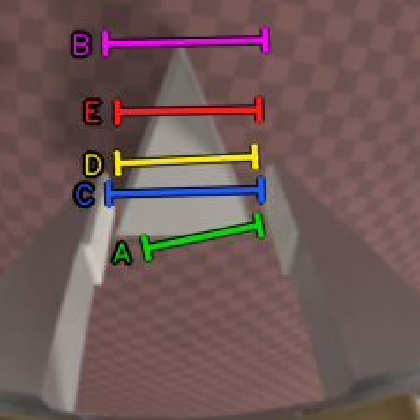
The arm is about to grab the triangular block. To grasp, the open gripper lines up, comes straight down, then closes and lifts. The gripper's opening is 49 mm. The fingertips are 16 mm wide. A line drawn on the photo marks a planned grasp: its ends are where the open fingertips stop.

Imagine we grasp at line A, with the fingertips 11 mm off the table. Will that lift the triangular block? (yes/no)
no
